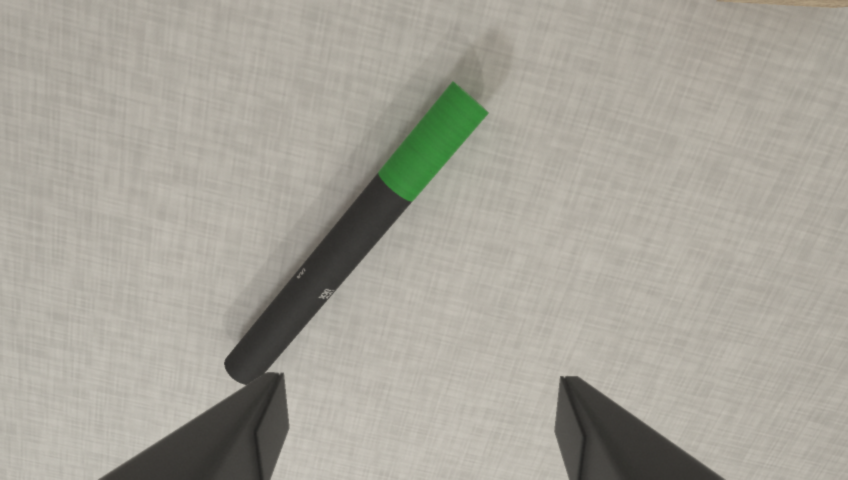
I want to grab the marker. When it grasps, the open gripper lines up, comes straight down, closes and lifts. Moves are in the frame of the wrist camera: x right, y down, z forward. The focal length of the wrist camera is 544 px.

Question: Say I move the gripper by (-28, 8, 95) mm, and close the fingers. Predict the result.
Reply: A finger hits the marker on the way in.

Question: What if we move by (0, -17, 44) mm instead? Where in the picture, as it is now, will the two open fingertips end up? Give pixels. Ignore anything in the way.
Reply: (322, 306) and (522, 308)

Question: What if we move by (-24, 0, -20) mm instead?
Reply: (141, 430) and (459, 434)

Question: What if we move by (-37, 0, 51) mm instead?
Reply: (212, 354) and (404, 357)
